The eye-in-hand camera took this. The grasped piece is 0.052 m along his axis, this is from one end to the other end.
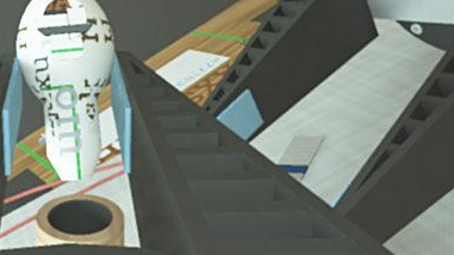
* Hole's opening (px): (80, 216)
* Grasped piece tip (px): (77, 178)
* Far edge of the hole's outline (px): (79, 200)
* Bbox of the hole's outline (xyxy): [49, 200, 111, 234]
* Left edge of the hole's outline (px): (49, 216)
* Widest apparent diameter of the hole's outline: 62 px
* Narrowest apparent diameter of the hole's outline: 34 px
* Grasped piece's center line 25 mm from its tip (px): (69, 87)
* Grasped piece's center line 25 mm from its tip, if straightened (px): (76, 92)
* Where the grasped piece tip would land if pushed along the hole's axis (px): (77, 217)
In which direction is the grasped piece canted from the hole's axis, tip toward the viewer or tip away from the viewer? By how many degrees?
Toward, 23°
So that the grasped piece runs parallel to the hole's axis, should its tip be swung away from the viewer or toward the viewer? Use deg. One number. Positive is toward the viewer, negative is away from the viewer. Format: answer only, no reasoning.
-23
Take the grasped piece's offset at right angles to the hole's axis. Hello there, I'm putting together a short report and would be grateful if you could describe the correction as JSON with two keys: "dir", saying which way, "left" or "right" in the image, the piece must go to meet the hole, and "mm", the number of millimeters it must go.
{"dir": "right", "mm": 1}
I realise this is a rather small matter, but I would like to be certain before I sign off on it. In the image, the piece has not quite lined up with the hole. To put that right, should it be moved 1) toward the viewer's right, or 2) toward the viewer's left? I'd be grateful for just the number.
1
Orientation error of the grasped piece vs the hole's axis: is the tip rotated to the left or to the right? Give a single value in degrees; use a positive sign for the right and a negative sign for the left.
5
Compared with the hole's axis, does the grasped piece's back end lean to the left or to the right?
Left
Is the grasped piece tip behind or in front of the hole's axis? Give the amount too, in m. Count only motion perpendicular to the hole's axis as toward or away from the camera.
In front, 0.001 m
